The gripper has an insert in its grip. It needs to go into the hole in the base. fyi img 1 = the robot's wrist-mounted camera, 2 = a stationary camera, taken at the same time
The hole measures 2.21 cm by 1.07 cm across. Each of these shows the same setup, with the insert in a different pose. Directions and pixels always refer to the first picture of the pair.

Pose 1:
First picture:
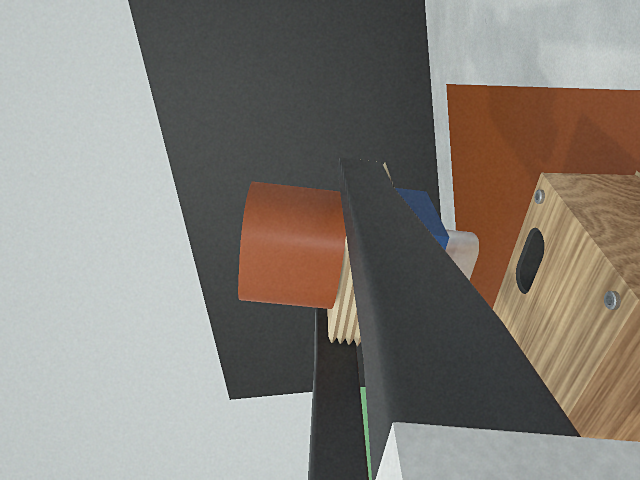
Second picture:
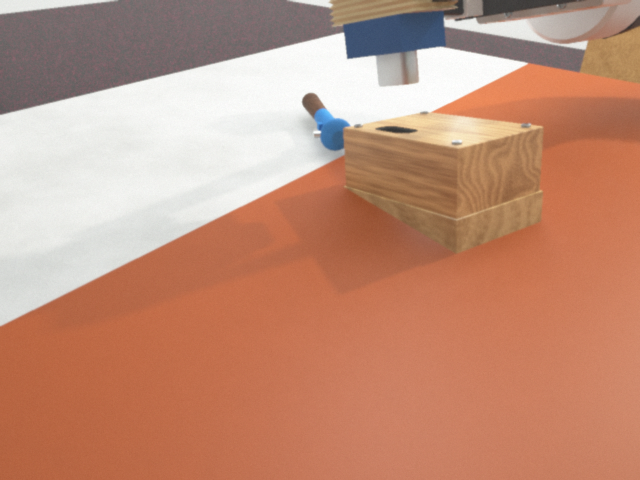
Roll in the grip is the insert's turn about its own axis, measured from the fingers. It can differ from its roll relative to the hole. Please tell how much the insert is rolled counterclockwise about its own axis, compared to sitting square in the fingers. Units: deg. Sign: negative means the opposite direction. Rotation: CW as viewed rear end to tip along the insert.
0

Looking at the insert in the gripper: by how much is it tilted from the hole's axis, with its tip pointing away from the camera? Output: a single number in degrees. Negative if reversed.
3

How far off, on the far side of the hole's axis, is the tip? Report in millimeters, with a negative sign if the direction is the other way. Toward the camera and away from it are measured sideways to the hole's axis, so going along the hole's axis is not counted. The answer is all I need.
-1.7

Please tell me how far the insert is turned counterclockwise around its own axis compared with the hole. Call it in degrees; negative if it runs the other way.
7

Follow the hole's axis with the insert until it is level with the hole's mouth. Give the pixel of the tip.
[531, 265]

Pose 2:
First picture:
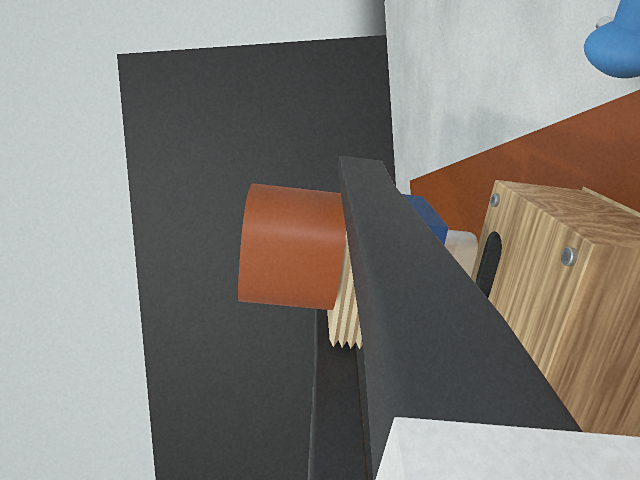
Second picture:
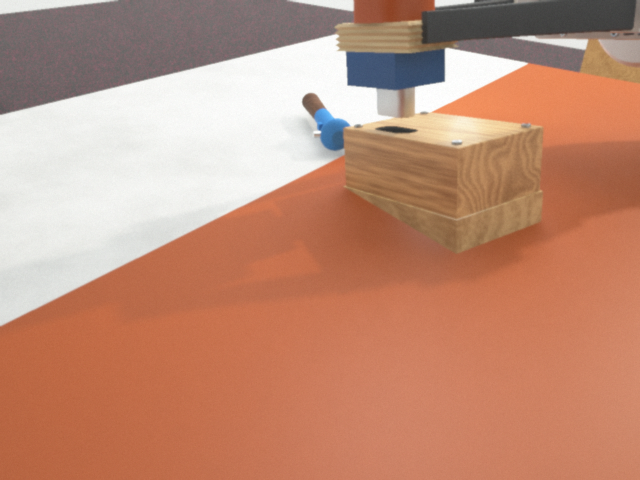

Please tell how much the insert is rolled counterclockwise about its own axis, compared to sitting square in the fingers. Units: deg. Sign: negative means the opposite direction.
8

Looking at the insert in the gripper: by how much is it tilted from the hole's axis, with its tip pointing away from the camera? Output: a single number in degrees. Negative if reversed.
0

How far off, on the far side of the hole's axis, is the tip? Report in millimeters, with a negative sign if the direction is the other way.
0.0

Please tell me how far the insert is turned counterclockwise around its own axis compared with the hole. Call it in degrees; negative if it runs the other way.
0

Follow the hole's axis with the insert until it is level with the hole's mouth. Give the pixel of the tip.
[487, 267]

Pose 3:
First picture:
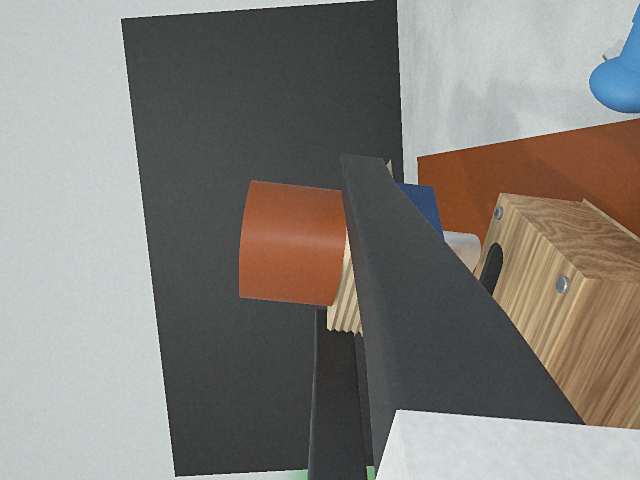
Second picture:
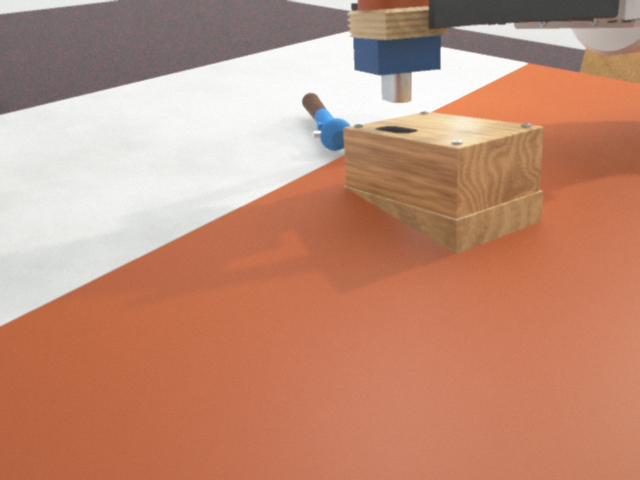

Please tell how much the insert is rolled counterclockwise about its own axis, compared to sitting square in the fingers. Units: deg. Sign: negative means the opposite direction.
-17

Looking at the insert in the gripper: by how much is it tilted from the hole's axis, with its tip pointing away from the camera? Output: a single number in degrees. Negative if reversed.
0

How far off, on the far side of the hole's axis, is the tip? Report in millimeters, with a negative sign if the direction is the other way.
-10.5

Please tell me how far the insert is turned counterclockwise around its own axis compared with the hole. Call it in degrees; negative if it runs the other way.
-20

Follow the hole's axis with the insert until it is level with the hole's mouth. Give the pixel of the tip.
[504, 266]

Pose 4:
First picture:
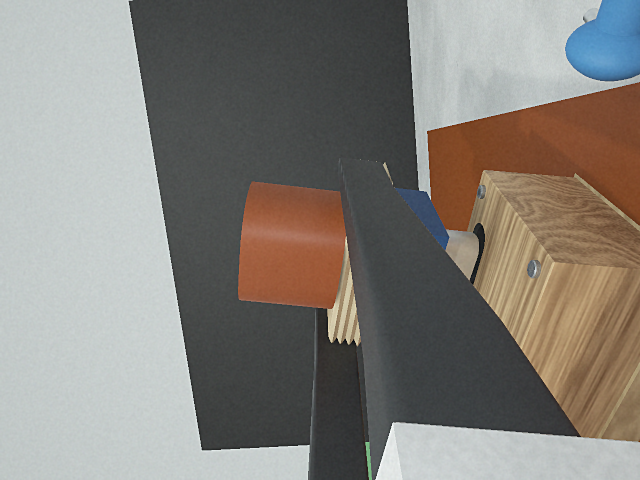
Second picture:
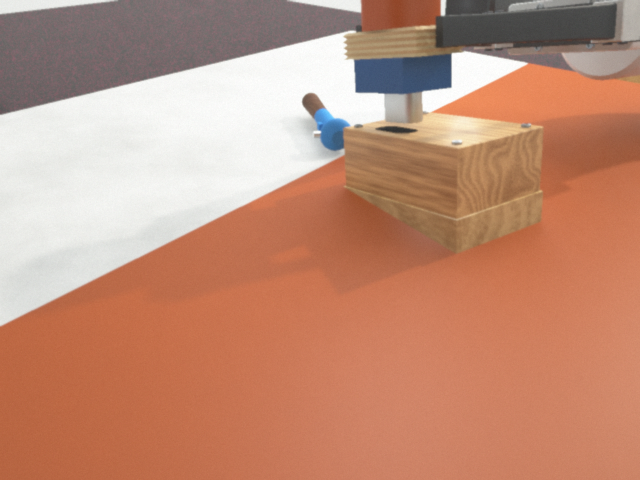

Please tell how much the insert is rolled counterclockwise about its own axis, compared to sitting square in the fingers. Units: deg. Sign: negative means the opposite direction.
0

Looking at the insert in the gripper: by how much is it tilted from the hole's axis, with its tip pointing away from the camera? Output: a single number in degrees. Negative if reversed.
3

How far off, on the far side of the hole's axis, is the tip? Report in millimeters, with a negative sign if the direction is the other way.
-4.3

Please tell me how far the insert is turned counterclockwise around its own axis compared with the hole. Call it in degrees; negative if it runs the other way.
0

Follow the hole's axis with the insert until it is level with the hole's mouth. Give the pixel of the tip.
[477, 264]

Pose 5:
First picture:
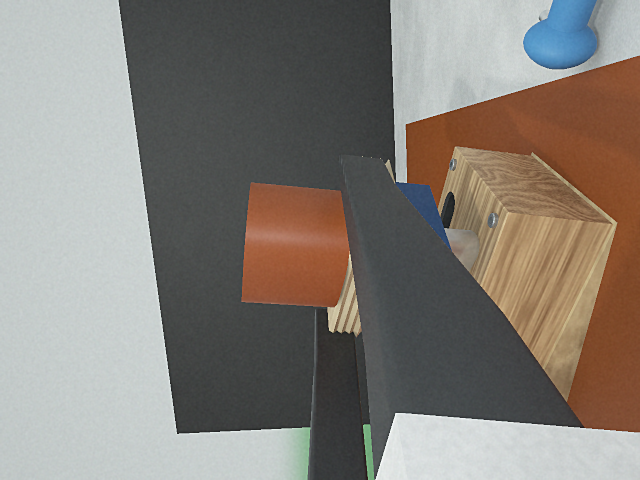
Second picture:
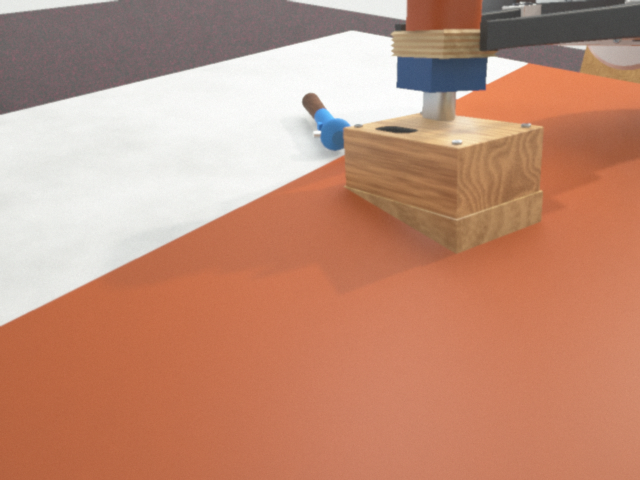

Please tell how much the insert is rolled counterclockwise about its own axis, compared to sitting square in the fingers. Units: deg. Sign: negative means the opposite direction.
-14

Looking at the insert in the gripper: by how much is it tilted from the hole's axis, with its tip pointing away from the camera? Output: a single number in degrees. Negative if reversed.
4

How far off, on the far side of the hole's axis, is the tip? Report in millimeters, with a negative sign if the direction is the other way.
-27.4

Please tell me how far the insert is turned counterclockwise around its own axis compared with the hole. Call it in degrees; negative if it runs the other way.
-14

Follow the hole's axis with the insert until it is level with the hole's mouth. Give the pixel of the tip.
[467, 259]

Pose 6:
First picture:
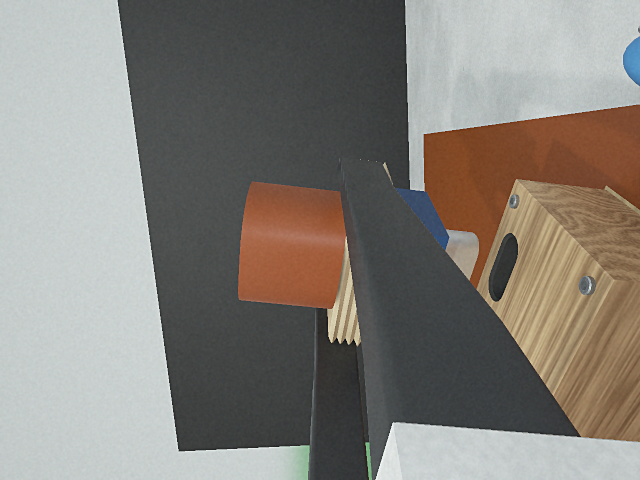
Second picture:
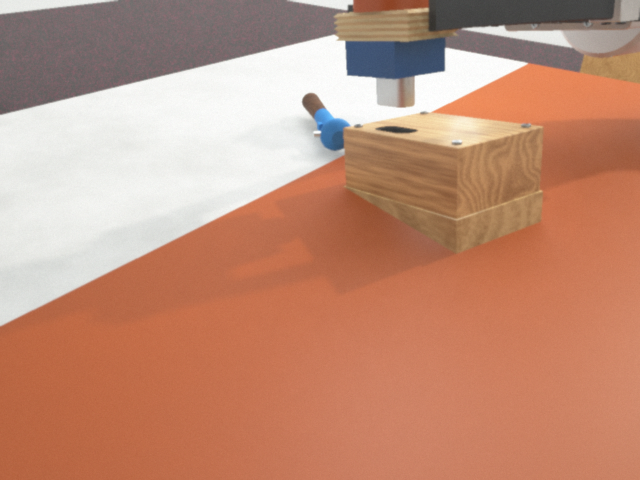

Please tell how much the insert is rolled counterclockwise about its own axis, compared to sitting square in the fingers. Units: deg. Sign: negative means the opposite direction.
0

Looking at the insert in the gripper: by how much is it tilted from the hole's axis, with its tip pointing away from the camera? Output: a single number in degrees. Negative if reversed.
0

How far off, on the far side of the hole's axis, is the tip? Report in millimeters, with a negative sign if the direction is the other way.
0.0

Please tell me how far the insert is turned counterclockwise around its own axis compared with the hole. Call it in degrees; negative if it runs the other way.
0

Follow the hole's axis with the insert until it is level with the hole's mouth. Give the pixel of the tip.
[502, 267]
